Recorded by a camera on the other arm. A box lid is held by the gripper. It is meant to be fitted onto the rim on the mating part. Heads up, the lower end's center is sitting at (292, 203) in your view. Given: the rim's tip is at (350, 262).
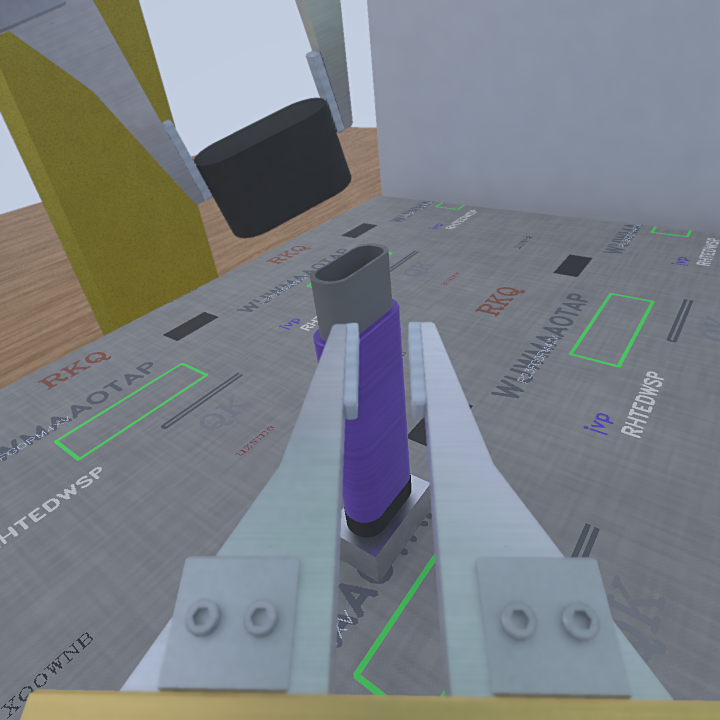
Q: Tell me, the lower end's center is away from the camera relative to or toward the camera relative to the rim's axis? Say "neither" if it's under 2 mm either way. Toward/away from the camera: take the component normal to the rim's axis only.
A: Toward
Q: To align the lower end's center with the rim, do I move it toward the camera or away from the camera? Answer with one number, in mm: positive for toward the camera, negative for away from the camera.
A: -8
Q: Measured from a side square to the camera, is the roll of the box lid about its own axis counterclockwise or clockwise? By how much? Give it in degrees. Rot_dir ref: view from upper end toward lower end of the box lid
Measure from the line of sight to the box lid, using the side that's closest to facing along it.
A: Counterclockwise, 10°
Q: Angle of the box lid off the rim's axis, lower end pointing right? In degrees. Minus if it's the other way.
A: 13
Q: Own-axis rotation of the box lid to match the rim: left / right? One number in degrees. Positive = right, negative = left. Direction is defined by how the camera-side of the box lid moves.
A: 30
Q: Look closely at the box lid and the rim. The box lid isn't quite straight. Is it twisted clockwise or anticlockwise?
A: clockwise
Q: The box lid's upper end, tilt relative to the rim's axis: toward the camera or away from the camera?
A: Toward
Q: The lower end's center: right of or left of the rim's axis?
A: Left
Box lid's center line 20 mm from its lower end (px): (263, 139)
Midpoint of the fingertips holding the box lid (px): (274, 162)
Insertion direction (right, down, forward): [0.10, 0.82, 0.56]
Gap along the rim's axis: 25 mm
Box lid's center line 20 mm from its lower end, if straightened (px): (279, 133)
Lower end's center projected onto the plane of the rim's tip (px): (305, 278)
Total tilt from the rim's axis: 15°
